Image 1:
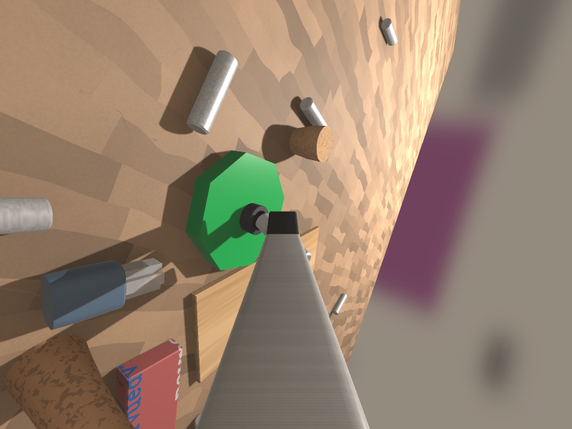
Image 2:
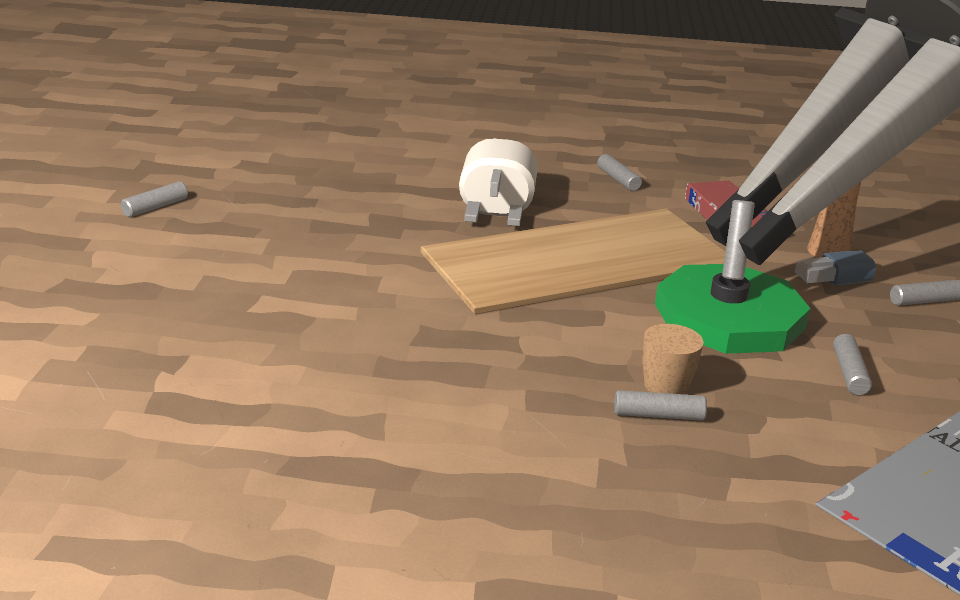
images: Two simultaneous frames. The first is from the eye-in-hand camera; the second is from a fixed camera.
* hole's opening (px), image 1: (259, 220)
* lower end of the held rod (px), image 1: (262, 219)
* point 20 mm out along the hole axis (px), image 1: (289, 230)
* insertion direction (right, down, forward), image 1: [-0.81, -0.26, 0.52]
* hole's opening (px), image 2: (731, 280)
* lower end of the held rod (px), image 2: (732, 278)
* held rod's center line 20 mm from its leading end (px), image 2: (739, 233)
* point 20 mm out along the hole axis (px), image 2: (738, 240)
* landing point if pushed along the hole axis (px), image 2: (732, 281)
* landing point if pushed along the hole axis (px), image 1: (260, 219)
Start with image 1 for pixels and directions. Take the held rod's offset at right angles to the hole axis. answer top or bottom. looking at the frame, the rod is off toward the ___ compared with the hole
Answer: top
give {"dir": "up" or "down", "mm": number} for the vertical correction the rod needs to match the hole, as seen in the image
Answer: {"dir": "down", "mm": 0.8}
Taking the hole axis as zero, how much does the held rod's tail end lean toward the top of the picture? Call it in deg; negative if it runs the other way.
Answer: -21
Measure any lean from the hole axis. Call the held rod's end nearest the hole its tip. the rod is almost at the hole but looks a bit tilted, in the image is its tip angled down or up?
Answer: its tip is angled up.
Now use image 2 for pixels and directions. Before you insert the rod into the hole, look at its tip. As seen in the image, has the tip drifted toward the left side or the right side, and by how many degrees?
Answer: The right side, 2 degrees
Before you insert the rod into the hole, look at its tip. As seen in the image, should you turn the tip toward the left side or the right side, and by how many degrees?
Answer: The left side, 2 degrees
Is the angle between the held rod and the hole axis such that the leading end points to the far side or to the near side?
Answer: near side
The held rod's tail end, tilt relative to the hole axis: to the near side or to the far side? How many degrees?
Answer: far side, 21°
